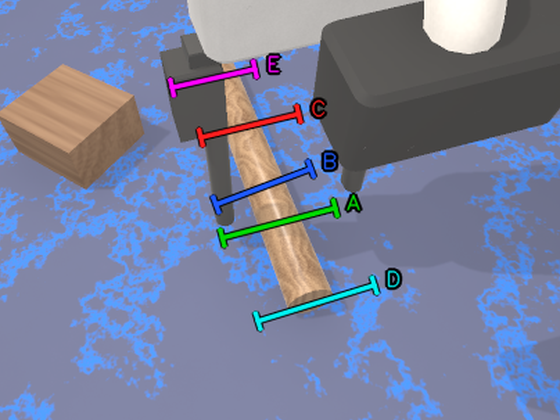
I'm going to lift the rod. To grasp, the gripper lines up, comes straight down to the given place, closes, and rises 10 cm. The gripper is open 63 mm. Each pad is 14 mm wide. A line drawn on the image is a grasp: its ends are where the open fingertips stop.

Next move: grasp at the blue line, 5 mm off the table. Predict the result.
It's held firmly, and lifts cleanly.
